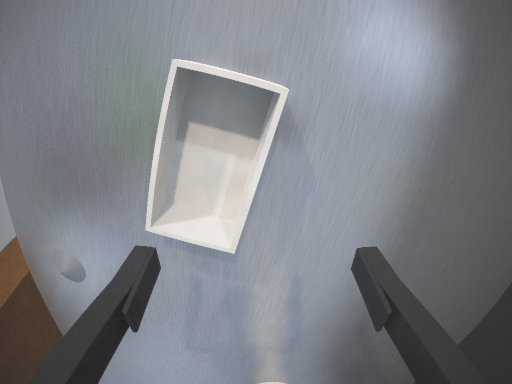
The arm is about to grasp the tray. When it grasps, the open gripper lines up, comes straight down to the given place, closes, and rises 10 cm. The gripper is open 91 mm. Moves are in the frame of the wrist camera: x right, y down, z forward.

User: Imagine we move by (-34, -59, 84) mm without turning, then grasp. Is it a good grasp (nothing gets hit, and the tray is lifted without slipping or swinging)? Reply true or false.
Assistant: true

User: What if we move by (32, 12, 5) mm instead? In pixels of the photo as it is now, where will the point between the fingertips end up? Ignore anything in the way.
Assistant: (322, 281)

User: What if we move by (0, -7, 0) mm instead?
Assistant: (256, 245)
